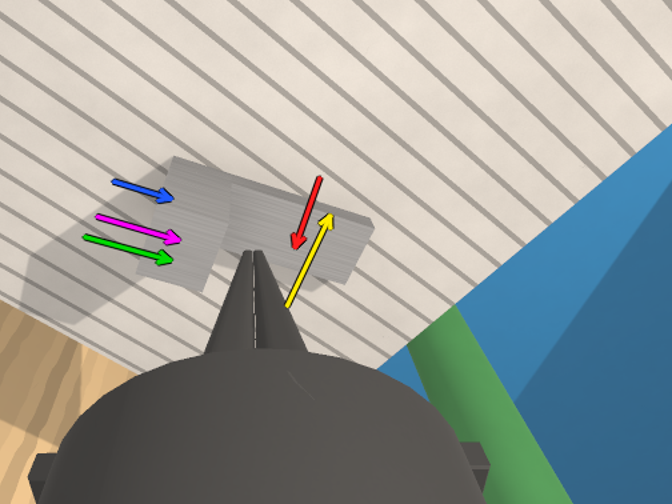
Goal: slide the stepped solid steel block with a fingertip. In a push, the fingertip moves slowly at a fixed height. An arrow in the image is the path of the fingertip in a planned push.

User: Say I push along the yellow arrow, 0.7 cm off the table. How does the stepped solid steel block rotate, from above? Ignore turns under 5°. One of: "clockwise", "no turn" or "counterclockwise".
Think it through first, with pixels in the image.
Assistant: The push goes from (287, 305) to (330, 216).
In the image, it goes mostly up.
The center of mass is at (226, 224). Projected to the push's height, it's at (226, 212).
The push's line passes right of the center of mass.
Pushing up, right of the center of mass, turns it counterclockwise.
Answer: counterclockwise
